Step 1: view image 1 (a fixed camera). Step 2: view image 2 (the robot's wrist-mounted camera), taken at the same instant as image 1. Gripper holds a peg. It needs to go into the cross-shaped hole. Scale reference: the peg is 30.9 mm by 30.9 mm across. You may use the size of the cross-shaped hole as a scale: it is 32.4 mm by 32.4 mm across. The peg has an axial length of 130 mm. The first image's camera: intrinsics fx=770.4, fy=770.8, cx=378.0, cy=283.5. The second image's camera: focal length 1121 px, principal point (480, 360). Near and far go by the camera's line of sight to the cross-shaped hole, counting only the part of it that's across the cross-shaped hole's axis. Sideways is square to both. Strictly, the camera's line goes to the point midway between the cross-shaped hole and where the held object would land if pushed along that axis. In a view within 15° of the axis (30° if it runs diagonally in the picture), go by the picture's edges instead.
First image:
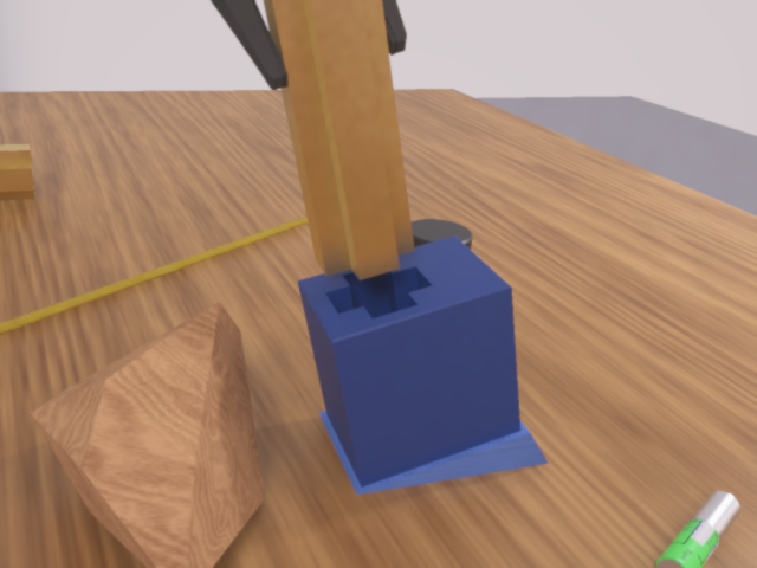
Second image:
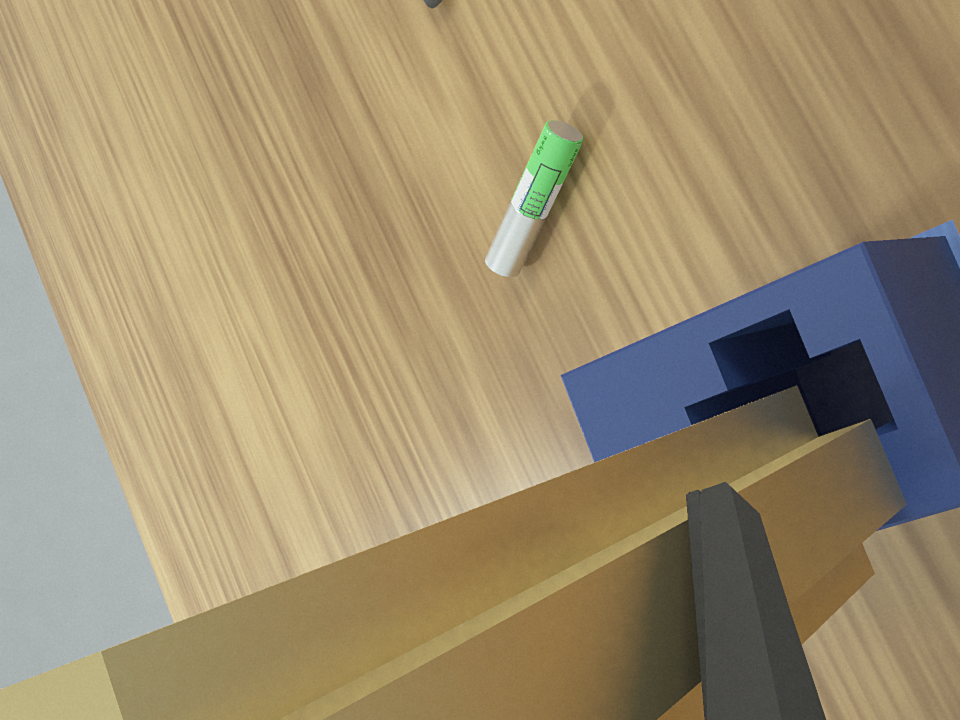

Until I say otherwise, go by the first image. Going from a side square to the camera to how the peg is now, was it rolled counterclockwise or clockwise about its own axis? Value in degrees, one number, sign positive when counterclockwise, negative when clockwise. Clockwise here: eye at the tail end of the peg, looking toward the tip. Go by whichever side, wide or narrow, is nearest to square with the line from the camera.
14
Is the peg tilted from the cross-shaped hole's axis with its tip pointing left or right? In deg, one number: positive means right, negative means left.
0
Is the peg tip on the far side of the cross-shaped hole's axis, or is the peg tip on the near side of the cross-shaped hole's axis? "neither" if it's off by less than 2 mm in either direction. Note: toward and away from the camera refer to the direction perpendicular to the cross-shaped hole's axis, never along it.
Far side
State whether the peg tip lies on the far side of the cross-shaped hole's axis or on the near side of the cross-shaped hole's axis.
Far side
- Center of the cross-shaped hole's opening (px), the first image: (378, 289)
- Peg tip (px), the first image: (364, 255)
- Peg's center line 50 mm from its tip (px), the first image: (340, 110)
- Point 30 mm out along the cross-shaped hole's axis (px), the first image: (364, 205)
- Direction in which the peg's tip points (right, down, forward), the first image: [0.14, 0.86, 0.49]
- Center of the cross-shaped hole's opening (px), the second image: (785, 417)
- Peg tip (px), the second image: (795, 491)
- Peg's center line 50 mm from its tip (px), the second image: (659, 575)
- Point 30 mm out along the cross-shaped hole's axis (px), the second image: (714, 448)
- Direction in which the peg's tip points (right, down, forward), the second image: [0.56, -0.11, 0.82]
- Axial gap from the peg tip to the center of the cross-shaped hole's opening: 8 mm
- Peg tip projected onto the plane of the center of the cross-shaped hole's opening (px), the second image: (810, 481)
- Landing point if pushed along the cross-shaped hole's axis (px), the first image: (368, 274)
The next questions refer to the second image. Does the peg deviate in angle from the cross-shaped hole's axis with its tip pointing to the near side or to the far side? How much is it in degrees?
0°
